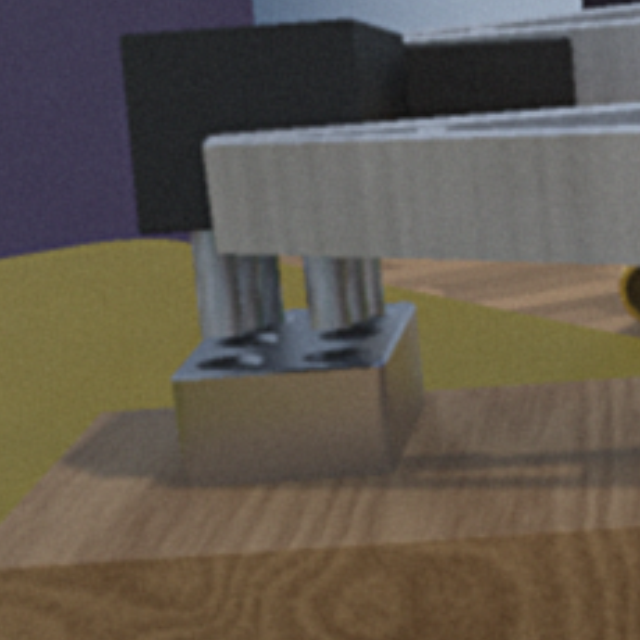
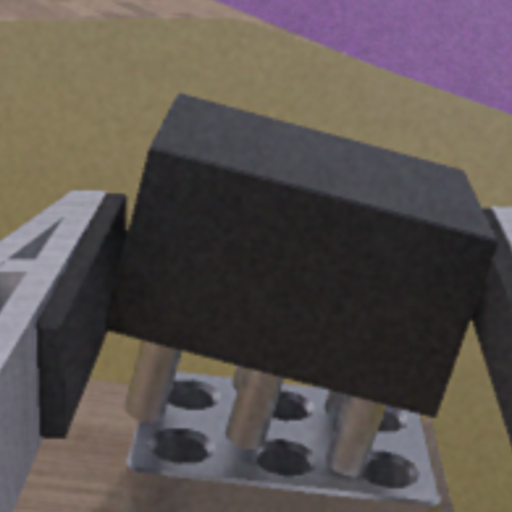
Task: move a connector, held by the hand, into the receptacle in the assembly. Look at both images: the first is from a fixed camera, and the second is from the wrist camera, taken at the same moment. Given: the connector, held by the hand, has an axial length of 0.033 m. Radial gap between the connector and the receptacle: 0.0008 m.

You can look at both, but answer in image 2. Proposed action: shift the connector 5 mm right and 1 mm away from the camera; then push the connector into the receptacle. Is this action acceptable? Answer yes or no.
No. Swing the connector's upper end 8.5° left, pivoting on its lower end. Then make that move, and push it straight in.

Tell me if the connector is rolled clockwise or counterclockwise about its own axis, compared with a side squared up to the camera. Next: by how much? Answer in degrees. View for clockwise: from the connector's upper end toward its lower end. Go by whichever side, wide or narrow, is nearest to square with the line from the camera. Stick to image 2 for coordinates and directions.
5.3° counterclockwise
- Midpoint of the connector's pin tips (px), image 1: (296, 325)
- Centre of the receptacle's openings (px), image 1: (298, 337)
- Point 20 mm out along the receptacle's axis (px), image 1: (280, 166)
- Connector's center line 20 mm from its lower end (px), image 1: (280, 150)
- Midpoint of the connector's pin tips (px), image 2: (247, 411)
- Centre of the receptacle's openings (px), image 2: (284, 430)
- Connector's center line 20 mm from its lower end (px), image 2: (292, 263)
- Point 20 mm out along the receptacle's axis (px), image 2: (305, 280)
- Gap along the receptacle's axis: 2 mm
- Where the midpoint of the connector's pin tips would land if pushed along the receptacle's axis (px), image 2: (245, 428)
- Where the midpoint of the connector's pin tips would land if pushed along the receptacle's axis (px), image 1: (298, 345)
